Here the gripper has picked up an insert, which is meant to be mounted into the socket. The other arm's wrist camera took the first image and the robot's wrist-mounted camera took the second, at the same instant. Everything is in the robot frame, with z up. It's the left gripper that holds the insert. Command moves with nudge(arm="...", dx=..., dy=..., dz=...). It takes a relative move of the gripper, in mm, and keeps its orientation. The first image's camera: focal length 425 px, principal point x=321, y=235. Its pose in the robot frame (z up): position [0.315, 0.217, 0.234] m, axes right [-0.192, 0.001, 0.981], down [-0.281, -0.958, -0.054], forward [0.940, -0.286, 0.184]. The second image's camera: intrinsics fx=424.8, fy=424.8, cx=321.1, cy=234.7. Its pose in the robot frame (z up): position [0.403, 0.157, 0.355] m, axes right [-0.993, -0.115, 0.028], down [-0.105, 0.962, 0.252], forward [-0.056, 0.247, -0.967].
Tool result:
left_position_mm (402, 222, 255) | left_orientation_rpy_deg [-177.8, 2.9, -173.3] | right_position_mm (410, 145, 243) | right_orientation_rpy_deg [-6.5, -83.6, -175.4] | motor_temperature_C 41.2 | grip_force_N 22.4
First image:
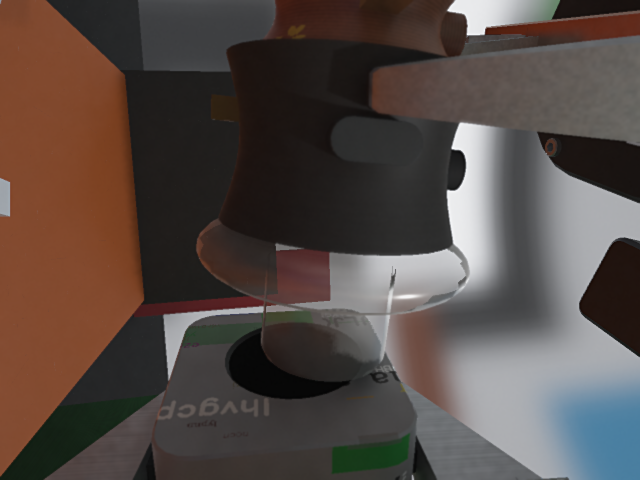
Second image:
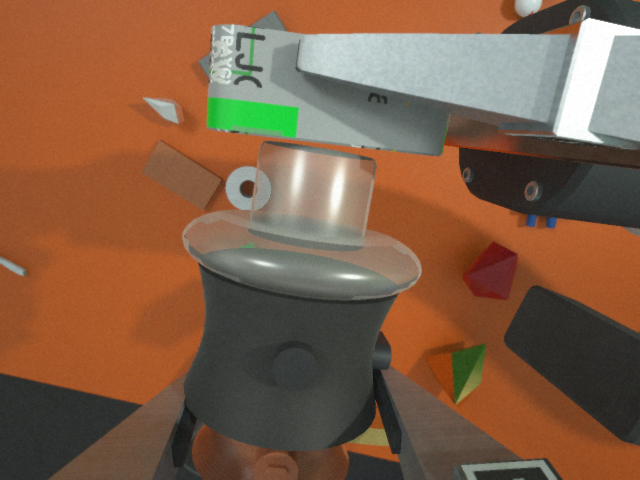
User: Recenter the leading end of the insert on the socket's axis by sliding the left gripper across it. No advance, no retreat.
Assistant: nudge(arm="left", dx=2, dy=0, dz=-6)
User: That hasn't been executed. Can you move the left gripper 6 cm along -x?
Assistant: nudge(arm="left", dx=-60, dy=0, dz=0)
